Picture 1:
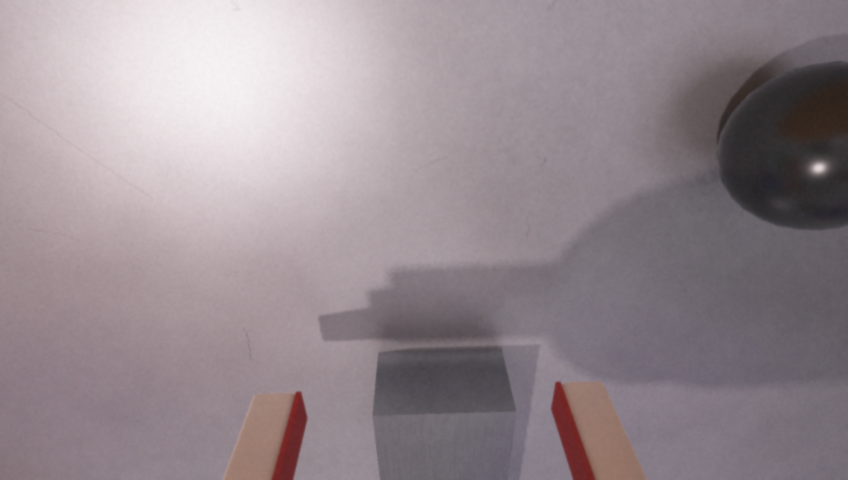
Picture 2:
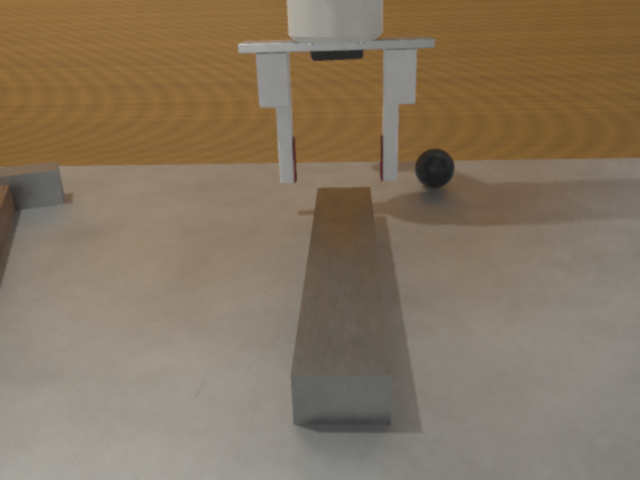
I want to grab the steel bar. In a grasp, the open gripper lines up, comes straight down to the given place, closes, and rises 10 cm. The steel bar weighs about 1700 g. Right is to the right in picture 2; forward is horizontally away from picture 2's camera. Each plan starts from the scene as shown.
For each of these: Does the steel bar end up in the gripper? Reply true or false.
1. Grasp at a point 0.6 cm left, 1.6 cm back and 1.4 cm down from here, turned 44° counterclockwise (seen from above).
false
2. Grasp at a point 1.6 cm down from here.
false
